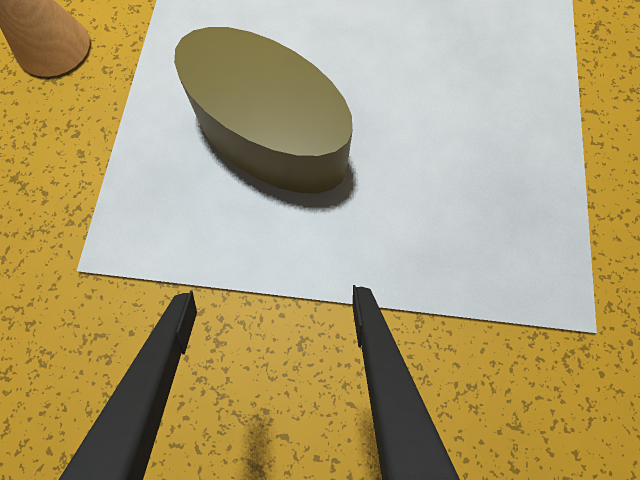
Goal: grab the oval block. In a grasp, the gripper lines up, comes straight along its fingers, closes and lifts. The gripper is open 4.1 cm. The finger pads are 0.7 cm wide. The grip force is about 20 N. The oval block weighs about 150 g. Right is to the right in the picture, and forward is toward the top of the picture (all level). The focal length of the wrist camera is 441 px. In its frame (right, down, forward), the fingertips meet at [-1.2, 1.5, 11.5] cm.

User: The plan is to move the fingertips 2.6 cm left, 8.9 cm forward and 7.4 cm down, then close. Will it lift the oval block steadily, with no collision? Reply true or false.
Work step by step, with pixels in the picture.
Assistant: Open fingertips: [195, 143] and [281, 141]
Their height above the table: 2.8 cm
Way in: a finger hits the oval block at [285, 152].
Answer: false

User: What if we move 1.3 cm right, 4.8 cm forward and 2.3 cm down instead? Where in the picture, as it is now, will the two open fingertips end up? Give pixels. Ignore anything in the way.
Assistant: [261, 173] and [380, 169]

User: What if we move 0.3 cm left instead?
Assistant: [183, 301] and [341, 295]

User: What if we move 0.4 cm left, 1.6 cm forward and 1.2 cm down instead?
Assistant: [196, 254] and [335, 249]

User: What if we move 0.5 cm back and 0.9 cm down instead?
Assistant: [201, 324] and [350, 319]
